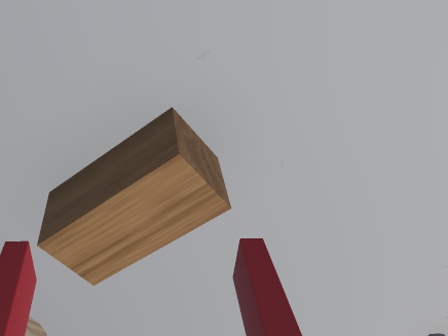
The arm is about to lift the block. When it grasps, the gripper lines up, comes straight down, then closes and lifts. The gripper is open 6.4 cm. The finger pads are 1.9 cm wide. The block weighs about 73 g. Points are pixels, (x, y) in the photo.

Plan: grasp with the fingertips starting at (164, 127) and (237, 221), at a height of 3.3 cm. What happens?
It's held firmly, and lifts cleanly.
